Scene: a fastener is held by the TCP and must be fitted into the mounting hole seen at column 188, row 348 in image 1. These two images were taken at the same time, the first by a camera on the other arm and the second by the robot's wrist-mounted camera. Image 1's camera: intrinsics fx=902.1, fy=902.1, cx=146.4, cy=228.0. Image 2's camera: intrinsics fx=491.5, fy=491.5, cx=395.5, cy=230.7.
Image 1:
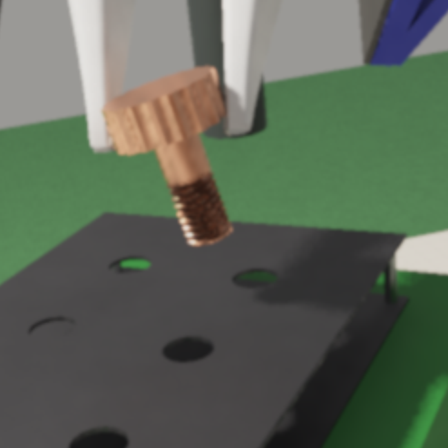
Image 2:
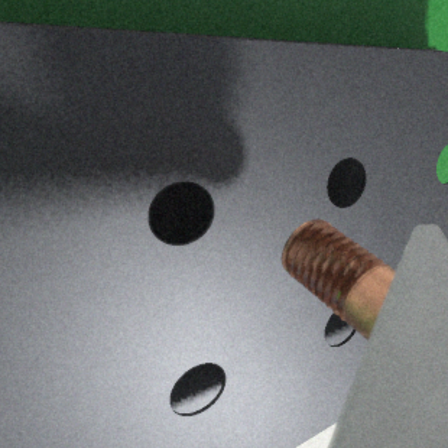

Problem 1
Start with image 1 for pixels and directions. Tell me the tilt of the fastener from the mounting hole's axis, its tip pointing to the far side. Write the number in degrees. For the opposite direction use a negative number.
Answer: -3
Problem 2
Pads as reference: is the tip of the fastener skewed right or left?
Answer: right
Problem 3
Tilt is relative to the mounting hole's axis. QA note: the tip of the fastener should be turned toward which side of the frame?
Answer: Left
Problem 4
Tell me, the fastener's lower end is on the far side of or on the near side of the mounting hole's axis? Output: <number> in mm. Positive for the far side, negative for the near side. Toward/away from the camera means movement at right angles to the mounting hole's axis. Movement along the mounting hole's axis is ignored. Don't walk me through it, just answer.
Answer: +32
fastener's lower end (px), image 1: (210, 236)
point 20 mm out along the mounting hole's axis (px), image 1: (180, 291)
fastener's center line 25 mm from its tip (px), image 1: (185, 167)
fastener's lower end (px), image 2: (306, 246)
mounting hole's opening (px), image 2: (347, 183)
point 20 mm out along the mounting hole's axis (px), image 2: (392, 198)
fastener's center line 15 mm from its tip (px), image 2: (347, 278)
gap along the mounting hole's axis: 24 mm
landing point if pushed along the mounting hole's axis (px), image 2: (254, 219)
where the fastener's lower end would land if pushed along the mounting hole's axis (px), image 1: (218, 300)
